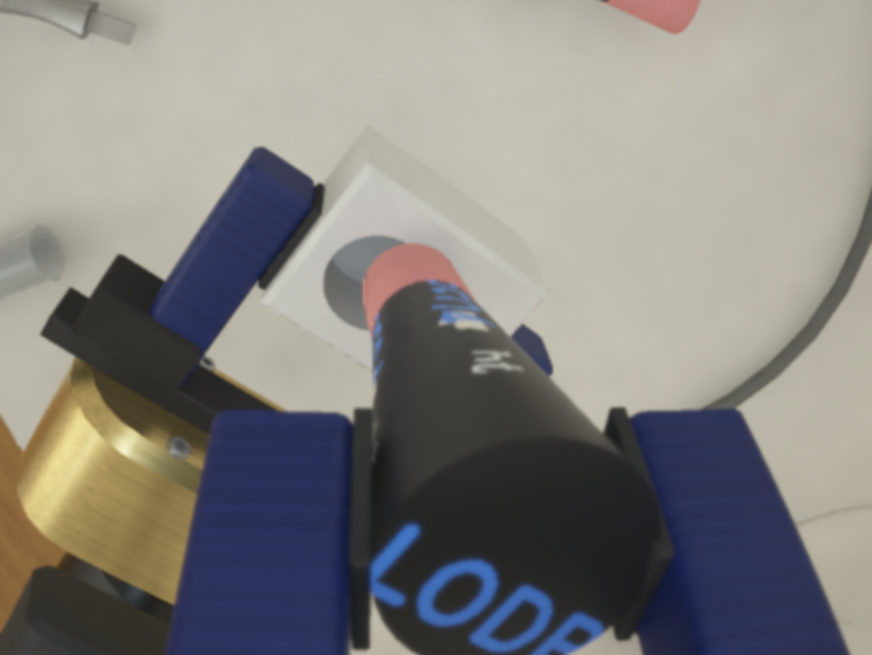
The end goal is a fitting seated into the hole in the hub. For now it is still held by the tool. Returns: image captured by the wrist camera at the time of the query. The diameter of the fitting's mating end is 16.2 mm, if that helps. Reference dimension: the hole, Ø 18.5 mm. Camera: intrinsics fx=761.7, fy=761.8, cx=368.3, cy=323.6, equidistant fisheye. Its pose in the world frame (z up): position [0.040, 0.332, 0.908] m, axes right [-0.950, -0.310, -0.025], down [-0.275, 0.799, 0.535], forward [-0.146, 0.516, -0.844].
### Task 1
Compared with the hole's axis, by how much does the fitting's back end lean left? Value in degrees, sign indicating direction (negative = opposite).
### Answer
-5
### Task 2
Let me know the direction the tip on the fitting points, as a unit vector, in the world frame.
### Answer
[0.02, 0.23, -0.97]
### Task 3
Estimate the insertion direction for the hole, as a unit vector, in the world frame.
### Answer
[0.01, 0.04, -1.00]
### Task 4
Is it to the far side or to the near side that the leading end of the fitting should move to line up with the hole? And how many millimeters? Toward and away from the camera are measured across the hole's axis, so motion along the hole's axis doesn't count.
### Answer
far side, 0.4 mm
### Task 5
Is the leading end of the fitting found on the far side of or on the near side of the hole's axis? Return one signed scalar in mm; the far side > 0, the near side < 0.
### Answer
-0.4
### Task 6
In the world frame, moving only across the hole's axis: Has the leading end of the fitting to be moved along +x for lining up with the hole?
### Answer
yes
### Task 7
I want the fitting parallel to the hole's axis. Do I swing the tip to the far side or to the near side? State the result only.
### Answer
near side
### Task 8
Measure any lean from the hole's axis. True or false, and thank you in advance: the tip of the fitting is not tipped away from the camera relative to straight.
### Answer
False
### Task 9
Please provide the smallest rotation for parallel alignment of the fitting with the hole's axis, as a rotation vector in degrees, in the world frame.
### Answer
[-11, 1, 0]
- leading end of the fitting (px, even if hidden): (410, 289)
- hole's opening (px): (376, 285)
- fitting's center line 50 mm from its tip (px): (467, 430)
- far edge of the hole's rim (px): (379, 331)
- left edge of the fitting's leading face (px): (364, 293)
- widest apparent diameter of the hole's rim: 108 px
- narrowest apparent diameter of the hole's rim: 95 px
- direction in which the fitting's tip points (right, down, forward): [-0.07, -0.34, 0.94]
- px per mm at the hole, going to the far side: 5.2
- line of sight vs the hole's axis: 28°
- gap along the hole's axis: 2.9 mm
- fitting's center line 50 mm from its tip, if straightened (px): (429, 499)
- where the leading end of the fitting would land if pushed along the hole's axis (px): (409, 281)
